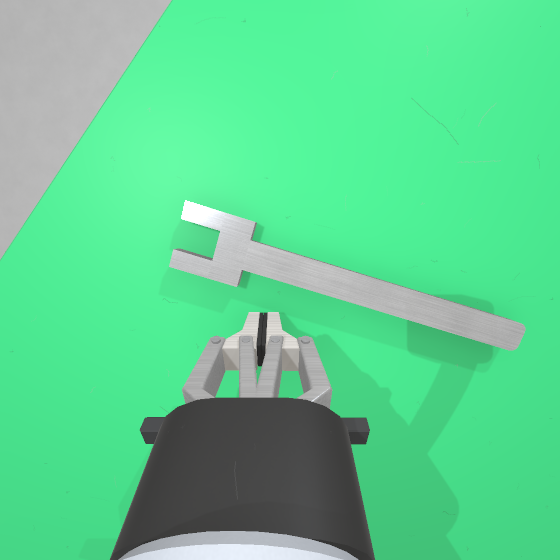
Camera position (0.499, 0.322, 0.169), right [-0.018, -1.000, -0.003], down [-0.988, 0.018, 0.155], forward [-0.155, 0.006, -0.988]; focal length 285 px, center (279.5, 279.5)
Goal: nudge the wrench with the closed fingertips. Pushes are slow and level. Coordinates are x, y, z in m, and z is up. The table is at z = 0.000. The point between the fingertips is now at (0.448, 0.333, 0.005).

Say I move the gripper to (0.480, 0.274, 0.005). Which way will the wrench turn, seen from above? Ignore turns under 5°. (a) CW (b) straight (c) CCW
b

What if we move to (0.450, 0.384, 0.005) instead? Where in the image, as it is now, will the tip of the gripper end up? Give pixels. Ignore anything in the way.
(178, 320)

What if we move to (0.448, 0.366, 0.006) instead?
(208, 324)
